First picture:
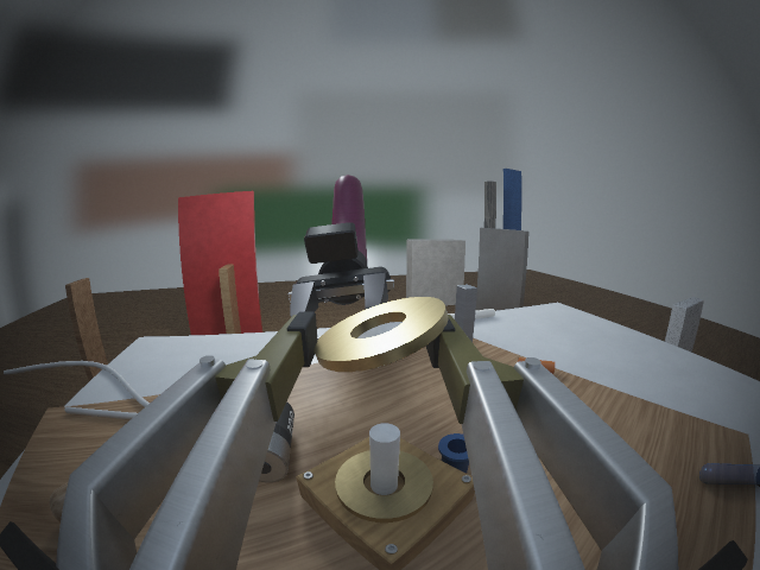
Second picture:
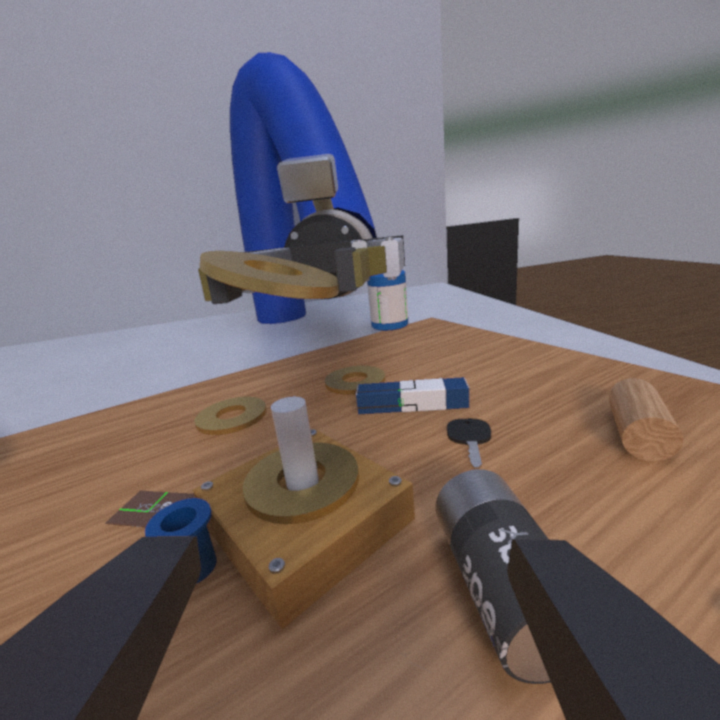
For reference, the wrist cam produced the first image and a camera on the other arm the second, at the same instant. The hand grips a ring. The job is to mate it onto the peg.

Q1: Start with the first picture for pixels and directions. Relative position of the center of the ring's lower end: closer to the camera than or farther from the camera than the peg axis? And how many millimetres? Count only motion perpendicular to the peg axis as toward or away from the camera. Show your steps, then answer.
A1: The first picture: lower end at (381,334), peg at (384,432)
The second picture: lower end at (272,278), peg at (288,404)
Let g be the gap along the axis, d the offset away from the first picture's camera, and s the offset to the right in the first picture
s ≈ -1.6 mm
In the first picture it looks 37.8 mm out along the axis: 0.76 g + 0.65 d = 37.8
In the second picture it looks 50.0 mm out along the axis: 0.91 g - 0.4 d + 0.13 s = 50.0
Solving: g = 53.3 mm, d = -4.2 mm
Answer: closer, 4.2 mm

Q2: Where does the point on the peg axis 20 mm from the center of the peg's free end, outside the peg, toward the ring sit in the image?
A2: (385,399)

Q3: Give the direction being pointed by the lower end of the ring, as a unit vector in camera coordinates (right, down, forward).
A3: [0.32, 0.92, 0.20]

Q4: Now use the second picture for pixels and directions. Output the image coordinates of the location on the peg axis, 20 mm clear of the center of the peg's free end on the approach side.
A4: (280,361)

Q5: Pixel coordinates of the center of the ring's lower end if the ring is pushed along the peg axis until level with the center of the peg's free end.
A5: (293,399)

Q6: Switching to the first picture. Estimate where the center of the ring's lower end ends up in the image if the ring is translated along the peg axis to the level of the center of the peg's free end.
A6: (381,438)

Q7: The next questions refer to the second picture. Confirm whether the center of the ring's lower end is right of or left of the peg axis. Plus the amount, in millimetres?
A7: right, 2.8 mm

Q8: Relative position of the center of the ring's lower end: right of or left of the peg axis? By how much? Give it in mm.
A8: right, 2.8 mm
